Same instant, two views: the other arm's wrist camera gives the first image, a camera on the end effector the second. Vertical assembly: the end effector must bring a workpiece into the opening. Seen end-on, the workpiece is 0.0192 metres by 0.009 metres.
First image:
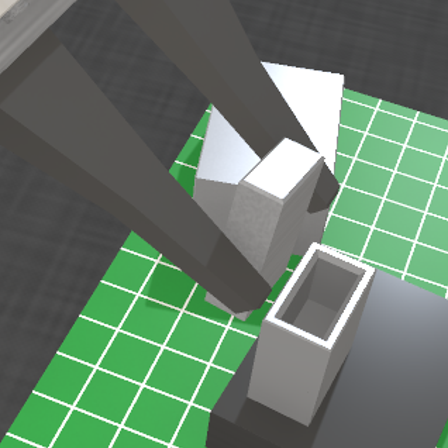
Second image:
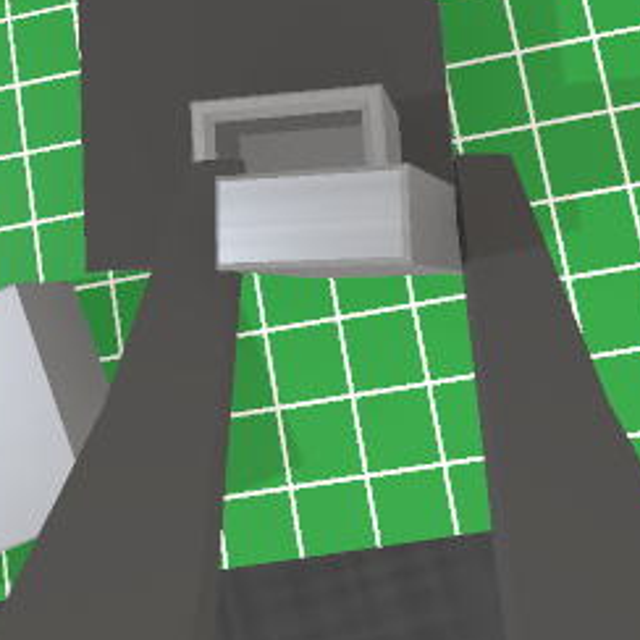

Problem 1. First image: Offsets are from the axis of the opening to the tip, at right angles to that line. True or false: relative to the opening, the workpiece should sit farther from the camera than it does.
True
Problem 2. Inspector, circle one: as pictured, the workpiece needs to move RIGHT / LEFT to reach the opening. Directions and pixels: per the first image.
Right
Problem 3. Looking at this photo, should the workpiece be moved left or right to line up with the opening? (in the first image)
It should be moved right.
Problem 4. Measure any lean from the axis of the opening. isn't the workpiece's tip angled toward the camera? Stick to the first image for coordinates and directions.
yes
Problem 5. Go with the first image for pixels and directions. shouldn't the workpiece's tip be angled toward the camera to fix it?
no
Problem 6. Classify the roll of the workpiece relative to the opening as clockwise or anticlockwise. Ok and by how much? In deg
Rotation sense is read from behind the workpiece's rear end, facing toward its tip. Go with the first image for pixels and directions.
Clockwise, 2 degrees
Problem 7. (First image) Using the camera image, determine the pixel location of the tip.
[245, 287]
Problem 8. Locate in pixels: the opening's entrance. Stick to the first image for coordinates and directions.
[321, 293]
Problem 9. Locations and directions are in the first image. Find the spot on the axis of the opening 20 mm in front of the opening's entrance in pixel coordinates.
[338, 230]
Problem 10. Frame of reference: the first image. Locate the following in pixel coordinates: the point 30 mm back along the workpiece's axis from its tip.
[283, 169]
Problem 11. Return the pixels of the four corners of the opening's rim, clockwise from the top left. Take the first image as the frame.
[319, 253], [360, 271], [323, 335], [281, 315]
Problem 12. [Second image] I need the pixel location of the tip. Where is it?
[395, 237]
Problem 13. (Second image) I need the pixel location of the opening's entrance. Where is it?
[287, 151]
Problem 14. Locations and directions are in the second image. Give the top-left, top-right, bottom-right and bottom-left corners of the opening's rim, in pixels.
[212, 121], [360, 107], [366, 182], [215, 194]
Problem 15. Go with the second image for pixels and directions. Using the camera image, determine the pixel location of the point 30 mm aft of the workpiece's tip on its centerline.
[308, 217]
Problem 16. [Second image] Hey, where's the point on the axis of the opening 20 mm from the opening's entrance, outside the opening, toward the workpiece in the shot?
[256, 132]
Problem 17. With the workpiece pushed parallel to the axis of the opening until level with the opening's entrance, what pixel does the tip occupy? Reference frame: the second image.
[400, 239]
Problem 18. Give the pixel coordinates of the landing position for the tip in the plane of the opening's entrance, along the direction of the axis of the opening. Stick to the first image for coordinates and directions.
[241, 313]
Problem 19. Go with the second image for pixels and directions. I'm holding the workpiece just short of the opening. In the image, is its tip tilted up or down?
Down
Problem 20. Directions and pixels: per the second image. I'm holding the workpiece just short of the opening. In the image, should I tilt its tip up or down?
Up
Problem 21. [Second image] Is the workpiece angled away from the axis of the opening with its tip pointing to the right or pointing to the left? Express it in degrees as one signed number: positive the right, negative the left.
11
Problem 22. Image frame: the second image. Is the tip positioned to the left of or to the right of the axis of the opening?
Right
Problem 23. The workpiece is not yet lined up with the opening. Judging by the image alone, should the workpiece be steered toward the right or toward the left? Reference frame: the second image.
Toward the left
